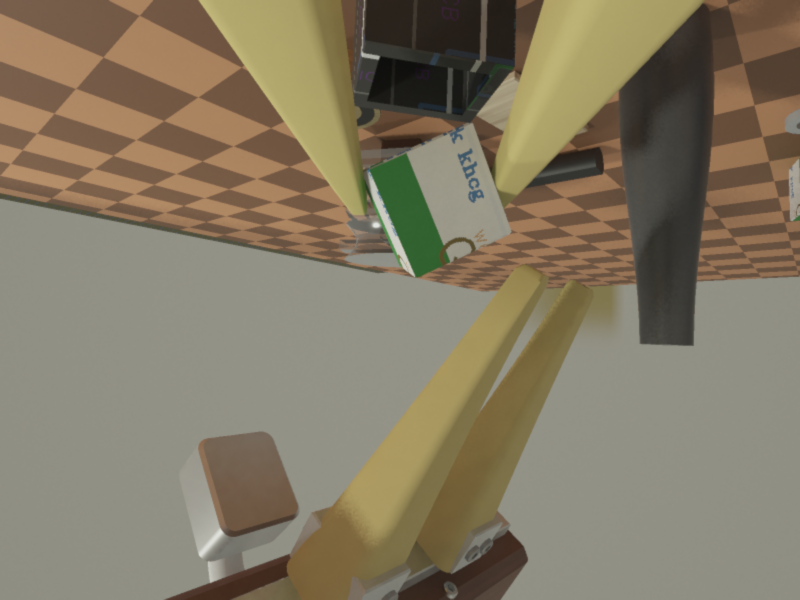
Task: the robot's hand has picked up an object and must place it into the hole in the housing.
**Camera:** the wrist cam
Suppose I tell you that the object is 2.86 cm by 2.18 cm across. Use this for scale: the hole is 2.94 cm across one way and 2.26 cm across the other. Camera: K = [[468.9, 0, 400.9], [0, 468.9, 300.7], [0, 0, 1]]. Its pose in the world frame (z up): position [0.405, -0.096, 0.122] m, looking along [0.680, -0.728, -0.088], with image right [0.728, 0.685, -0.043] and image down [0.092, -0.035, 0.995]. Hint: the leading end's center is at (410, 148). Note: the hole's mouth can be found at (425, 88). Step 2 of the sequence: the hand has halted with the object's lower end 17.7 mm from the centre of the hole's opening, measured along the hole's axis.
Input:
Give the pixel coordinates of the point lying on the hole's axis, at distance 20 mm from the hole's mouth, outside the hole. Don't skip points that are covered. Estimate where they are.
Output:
(422, 159)

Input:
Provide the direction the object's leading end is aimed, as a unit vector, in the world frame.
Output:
[-0.55, -0.04, -0.83]

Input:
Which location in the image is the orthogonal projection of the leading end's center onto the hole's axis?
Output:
(422, 151)

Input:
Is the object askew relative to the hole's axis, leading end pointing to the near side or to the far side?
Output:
near side

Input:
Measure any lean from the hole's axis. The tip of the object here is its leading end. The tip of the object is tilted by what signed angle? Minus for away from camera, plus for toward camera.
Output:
+23°

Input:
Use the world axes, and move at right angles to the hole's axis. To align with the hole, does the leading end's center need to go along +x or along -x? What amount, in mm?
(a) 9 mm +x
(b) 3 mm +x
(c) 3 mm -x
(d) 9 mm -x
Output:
b

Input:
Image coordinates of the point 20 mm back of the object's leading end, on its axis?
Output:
(438, 217)

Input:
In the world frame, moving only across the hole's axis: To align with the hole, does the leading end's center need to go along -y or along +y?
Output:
+y

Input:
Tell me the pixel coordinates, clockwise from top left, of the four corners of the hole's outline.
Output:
(379, 55), (491, 75), (462, 115), (366, 101)

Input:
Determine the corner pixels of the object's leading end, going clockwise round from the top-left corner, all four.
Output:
(360, 170), (369, 166), (468, 122), (445, 132)

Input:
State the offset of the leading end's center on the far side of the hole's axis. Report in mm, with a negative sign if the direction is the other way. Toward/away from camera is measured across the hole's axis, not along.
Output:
-2

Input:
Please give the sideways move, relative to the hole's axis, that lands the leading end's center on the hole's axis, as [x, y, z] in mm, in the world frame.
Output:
[3.5, 1.1, 0.0]

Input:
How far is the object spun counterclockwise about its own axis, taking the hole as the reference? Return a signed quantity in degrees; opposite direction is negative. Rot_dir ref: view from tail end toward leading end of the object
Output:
+4

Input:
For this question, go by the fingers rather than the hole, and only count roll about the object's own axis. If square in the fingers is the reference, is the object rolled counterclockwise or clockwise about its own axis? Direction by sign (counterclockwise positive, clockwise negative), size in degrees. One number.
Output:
-12

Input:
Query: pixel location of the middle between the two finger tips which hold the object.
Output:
(425, 205)

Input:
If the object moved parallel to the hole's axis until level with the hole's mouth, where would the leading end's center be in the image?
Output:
(413, 85)

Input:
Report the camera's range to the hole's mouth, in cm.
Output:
14.2 cm

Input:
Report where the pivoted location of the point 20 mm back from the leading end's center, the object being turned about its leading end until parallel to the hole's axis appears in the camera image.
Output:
(407, 221)

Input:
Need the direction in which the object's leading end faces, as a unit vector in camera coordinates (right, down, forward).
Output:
[-0.39, -0.88, -0.28]

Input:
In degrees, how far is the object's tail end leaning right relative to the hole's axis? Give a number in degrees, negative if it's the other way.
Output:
+25

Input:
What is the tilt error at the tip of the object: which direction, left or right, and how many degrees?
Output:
Left, 25°
